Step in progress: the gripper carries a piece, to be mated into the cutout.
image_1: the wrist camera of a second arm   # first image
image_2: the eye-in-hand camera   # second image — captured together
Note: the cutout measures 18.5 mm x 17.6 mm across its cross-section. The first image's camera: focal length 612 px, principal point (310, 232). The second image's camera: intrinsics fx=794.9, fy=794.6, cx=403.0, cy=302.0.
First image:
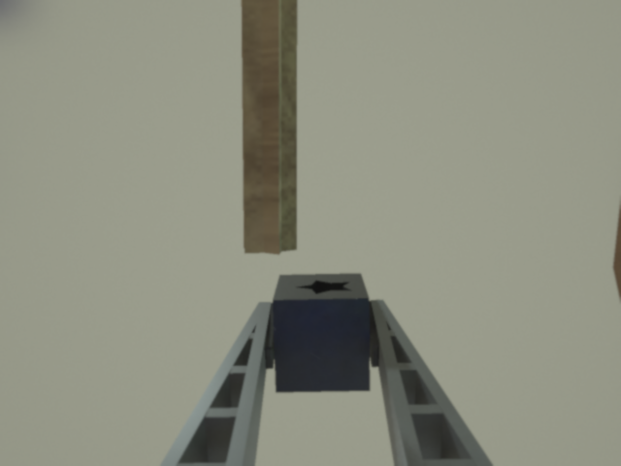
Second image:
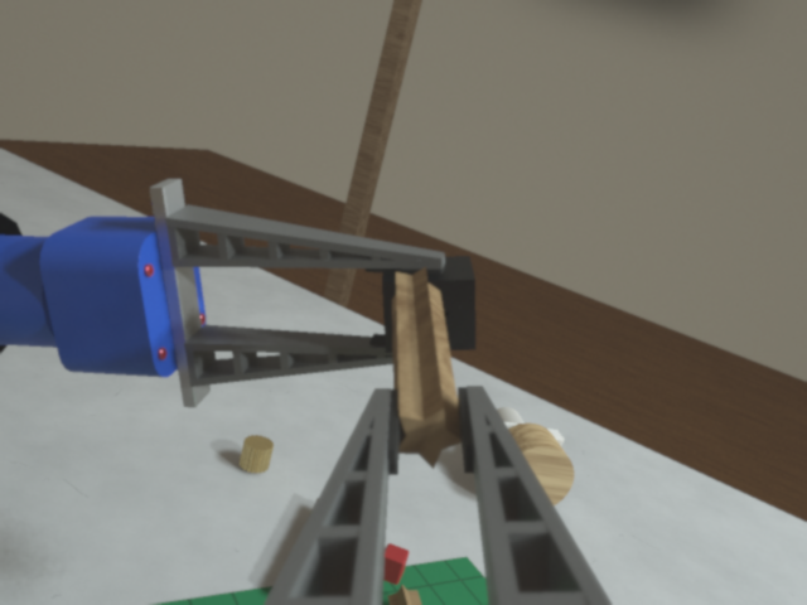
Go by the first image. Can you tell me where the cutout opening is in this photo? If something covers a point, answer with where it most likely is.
(325, 286)
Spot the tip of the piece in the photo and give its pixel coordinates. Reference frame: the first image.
(267, 250)
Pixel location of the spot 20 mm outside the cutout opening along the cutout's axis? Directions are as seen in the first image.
(324, 222)
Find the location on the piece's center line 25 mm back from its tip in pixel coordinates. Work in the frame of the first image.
(267, 166)
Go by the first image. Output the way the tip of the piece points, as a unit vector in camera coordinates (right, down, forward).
[0.00, 0.99, 0.13]
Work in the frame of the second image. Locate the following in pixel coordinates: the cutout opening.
(424, 321)
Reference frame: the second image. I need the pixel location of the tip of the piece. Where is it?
(414, 288)
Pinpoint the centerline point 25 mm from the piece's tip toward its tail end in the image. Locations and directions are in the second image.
(417, 318)
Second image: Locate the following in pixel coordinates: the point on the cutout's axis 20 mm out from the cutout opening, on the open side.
(425, 343)
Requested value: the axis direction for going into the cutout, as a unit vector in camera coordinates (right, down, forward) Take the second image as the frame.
[0.00, -0.36, 0.93]
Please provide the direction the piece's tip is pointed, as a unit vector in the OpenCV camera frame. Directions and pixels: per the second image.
[-0.02, -0.38, 0.92]
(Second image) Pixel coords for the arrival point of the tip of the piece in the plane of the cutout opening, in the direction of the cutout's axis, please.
(414, 276)
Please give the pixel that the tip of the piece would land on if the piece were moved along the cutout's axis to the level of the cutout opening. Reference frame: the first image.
(269, 290)
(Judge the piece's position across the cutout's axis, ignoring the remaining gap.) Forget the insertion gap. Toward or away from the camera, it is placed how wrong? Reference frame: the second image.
Too much toward the camera
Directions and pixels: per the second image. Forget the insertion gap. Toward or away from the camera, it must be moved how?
Away from the camera
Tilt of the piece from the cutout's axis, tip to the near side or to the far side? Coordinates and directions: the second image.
Near side
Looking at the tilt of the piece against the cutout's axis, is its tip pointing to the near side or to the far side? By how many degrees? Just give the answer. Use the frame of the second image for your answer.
2° to the near side
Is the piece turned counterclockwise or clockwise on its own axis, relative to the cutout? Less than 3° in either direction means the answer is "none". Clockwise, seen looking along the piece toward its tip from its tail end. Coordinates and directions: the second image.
Clockwise
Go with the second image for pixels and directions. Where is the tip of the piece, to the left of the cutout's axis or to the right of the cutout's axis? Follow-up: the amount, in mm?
2.9 mm left
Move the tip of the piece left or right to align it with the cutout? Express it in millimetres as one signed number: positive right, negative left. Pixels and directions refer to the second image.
2.9
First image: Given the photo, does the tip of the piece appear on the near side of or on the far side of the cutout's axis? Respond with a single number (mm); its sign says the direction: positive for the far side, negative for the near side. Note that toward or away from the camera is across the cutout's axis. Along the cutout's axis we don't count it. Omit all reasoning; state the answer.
-2.5
